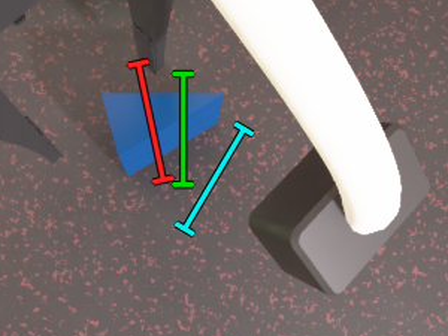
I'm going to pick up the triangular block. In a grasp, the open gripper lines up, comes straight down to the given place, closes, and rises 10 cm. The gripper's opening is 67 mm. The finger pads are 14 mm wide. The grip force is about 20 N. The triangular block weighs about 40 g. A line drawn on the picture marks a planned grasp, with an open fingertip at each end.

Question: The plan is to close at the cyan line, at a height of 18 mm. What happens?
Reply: The fingers miss it, and close on air.
